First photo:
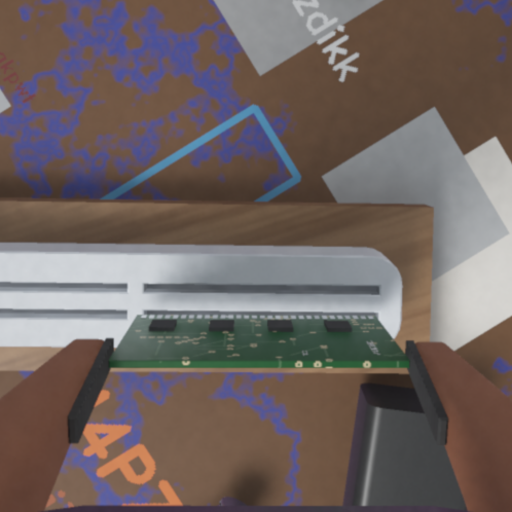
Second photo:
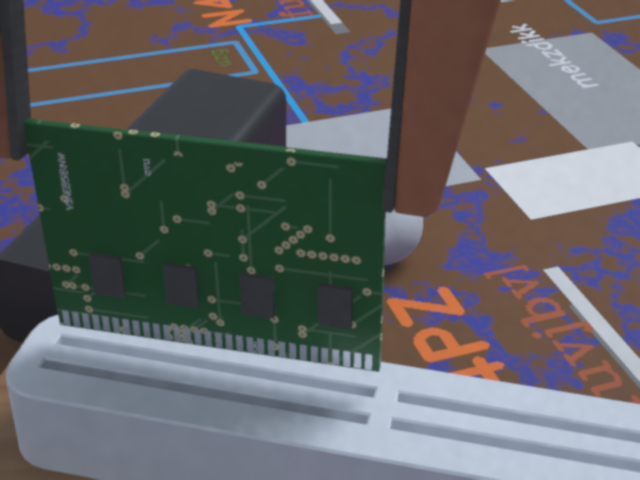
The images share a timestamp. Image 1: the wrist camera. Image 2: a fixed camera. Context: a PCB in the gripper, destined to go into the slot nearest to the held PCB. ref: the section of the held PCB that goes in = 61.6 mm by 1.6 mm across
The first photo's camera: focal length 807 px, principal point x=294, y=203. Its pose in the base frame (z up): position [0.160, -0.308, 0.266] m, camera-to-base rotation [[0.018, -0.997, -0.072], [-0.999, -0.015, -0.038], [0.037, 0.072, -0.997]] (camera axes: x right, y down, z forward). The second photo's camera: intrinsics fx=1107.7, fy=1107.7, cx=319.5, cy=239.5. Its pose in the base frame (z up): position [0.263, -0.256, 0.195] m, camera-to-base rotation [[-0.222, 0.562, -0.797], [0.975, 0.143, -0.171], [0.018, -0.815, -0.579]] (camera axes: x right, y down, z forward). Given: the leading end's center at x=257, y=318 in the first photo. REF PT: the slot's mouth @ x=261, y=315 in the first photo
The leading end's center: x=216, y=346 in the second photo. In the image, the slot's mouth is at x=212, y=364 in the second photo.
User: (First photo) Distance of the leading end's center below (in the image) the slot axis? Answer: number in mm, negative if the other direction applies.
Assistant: -0.5
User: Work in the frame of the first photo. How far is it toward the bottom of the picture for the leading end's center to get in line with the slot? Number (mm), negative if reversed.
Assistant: 0.5
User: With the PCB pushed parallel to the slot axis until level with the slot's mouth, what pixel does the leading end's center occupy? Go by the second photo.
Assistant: x=217, y=367
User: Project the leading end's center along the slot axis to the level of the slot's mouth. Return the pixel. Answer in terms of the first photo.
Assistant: x=257, y=313
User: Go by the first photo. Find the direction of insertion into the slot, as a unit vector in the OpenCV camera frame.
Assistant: [-0.04, -0.07, 1.00]
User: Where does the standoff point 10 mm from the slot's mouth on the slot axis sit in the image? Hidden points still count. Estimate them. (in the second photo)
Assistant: x=210, y=323
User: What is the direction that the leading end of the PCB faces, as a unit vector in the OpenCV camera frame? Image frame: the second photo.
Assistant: [0.01, 0.82, 0.57]
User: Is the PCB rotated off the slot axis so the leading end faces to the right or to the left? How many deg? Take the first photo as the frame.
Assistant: Left, 1°
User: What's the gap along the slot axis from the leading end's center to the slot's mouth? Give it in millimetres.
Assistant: 5.3 mm
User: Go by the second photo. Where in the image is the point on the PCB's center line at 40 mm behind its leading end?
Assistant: x=201, y=160
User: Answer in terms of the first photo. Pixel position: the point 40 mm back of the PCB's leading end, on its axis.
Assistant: x=260, y=359
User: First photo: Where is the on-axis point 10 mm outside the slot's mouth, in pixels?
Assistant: x=261, y=324
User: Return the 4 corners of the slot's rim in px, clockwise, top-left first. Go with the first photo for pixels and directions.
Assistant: x=144, y=310, x=377, y=312, x=377, y=321, x=144, y=319
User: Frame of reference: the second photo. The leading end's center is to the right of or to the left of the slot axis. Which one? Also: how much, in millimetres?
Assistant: Right, 0.9 mm
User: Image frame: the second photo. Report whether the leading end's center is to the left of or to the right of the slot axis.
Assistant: Right
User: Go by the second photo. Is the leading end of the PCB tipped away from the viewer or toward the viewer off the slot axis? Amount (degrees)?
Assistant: 0°
